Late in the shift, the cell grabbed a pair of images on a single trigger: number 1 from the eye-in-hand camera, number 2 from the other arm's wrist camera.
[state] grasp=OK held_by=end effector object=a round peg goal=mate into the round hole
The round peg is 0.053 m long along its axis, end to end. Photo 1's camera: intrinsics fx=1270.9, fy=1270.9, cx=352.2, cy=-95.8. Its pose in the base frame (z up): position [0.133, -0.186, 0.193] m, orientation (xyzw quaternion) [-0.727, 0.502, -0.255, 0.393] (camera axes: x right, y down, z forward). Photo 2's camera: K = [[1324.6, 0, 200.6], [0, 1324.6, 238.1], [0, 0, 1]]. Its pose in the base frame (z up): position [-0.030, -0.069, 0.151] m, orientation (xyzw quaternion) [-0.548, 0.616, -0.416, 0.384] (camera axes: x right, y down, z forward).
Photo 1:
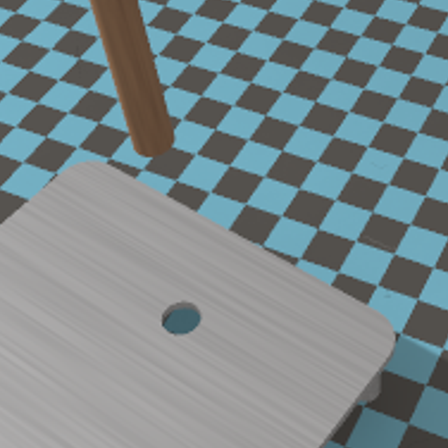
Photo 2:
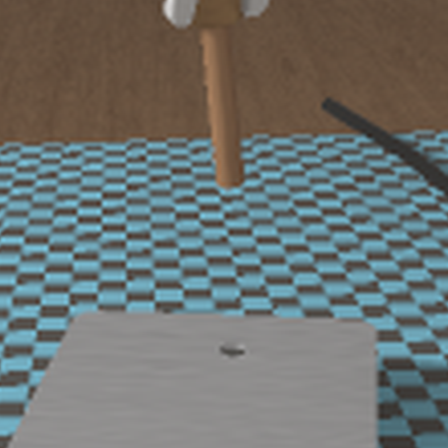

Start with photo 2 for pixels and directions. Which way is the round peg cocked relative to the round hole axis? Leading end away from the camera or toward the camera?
away

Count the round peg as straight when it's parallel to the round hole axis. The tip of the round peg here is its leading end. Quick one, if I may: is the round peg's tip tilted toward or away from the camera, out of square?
Away

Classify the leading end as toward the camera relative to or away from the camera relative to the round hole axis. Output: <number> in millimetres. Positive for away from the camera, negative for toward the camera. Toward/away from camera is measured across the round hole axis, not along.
0
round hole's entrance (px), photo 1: [181, 318]
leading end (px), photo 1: [154, 141]
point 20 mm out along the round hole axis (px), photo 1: [169, 238]
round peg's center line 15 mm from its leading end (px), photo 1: [133, 67]
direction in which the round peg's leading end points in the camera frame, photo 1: [0.12, 0.82, 0.56]
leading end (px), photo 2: [231, 183]
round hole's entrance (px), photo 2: [233, 349]
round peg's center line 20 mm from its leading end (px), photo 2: [222, 98]
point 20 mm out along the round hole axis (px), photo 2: [232, 271]
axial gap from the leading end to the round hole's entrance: 41 mm
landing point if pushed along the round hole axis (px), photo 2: [232, 349]
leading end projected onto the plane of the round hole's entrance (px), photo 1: [181, 317]

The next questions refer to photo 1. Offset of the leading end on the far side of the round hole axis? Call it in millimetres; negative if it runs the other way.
0
